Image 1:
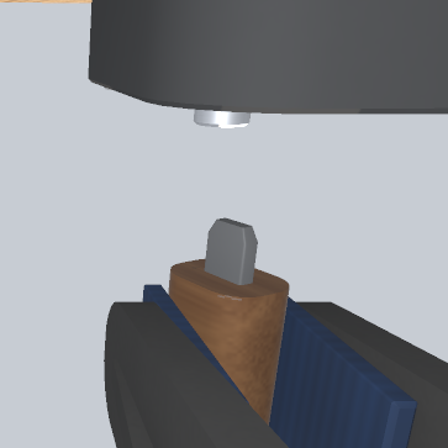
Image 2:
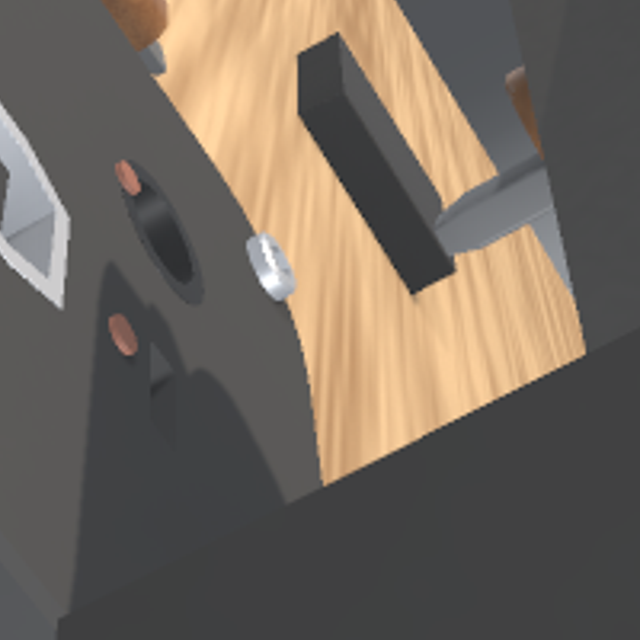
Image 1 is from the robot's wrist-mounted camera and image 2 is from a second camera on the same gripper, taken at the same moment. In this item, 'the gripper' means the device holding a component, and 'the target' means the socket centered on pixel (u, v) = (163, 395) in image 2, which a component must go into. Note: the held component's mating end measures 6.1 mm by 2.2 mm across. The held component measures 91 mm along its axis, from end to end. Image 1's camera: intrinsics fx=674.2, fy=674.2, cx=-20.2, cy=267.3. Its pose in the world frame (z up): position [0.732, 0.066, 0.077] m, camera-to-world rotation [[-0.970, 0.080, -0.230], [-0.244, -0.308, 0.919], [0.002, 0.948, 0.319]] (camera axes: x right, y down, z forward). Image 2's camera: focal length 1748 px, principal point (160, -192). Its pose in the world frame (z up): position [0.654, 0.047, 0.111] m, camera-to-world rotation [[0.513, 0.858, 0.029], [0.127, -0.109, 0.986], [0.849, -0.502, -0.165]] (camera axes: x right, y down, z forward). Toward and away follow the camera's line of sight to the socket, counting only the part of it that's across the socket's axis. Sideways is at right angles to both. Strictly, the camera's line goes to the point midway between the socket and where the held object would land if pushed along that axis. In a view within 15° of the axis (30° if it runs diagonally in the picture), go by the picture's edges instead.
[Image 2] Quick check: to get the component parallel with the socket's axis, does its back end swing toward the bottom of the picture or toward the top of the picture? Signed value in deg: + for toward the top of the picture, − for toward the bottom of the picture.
-1

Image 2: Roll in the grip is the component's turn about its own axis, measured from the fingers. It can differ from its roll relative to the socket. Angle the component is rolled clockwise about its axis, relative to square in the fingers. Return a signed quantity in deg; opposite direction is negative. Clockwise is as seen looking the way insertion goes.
26

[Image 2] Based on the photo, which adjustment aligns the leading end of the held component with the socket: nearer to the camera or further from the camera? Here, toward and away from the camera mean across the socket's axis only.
Nearer

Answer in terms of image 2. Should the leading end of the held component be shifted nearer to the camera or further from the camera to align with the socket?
Nearer

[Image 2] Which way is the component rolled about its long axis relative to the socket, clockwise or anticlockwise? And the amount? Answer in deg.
26 degrees clockwise

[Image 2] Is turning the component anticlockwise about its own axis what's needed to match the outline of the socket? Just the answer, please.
Yes

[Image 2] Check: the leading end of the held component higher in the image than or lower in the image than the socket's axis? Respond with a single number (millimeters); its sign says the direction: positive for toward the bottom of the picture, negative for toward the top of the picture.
-0.5

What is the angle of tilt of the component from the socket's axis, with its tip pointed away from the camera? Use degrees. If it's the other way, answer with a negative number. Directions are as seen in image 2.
0

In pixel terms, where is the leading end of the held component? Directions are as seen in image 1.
(234, 222)

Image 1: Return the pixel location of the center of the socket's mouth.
(294, 93)

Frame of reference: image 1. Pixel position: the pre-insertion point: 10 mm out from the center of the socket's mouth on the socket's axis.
(281, 187)

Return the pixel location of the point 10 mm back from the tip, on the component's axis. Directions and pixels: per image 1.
(225, 300)

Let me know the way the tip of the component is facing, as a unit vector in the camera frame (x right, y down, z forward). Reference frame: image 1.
[-0.01, -0.95, -0.33]

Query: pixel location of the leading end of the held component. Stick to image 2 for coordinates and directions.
(443, 235)

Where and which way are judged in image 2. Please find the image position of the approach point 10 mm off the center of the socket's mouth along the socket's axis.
(337, 303)

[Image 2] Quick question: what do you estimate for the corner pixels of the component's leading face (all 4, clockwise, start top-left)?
(438, 214), (454, 241), (449, 257), (432, 228)

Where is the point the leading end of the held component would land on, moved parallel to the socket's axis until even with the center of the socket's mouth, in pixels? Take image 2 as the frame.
(189, 369)

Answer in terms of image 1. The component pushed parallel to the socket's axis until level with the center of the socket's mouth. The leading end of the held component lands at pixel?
(250, 90)

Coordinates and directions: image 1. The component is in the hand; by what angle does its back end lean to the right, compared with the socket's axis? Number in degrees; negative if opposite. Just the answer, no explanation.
0
